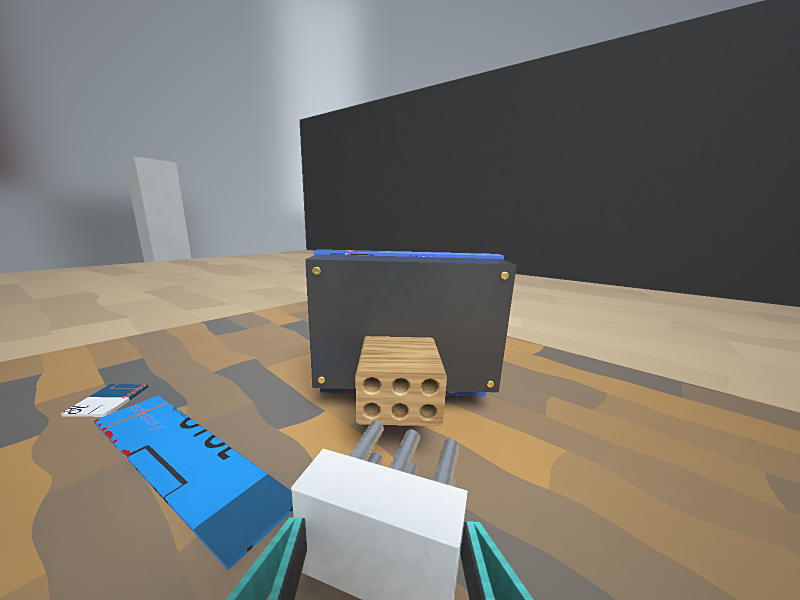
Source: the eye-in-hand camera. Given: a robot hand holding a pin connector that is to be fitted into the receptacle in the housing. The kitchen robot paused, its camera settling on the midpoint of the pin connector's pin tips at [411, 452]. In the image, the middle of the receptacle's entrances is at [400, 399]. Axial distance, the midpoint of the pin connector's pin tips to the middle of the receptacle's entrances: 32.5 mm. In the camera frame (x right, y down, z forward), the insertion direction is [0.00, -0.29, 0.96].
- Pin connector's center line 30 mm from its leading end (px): [376, 538]
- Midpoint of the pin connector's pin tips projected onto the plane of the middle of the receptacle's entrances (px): [407, 396]

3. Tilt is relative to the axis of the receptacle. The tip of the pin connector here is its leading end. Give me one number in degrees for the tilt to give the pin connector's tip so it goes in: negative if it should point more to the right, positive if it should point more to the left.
+19°

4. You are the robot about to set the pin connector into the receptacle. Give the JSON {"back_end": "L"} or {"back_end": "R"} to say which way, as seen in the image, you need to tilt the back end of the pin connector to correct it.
{"back_end": "R"}

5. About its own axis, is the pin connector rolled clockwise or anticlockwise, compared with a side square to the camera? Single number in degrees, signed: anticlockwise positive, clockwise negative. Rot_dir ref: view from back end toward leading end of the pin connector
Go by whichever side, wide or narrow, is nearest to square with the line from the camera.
16

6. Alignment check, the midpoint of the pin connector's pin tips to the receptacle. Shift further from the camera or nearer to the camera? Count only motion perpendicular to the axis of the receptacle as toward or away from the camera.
Further

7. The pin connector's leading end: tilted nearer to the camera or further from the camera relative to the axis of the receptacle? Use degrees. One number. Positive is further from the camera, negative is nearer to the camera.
3

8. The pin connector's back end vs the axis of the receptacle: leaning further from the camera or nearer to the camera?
Nearer
